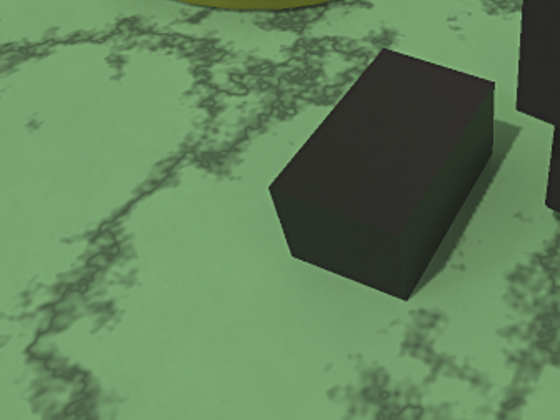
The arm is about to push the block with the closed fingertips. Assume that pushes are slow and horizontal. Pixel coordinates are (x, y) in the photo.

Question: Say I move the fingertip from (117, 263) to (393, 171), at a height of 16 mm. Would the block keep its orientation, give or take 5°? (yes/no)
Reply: no
